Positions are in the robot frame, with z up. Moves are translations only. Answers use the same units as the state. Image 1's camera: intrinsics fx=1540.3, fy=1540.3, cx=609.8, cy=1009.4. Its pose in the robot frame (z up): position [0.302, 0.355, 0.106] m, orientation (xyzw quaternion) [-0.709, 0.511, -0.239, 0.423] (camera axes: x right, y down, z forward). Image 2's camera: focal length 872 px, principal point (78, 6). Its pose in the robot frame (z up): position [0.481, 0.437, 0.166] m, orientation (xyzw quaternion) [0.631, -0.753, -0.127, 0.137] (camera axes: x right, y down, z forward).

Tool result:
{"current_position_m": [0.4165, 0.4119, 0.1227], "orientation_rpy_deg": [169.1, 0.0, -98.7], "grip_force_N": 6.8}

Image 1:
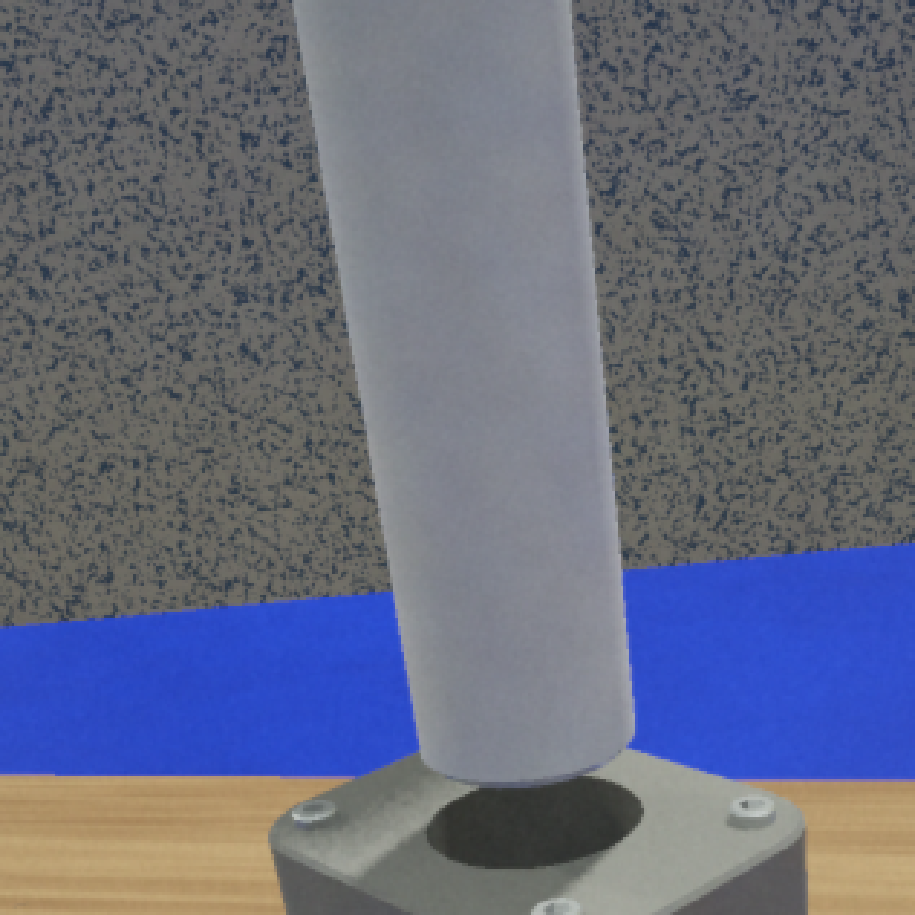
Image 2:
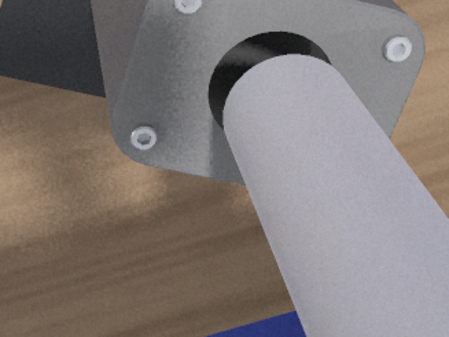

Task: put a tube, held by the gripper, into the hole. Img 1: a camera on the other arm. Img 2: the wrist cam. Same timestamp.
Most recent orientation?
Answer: [169.1, 0.0, -98.7]
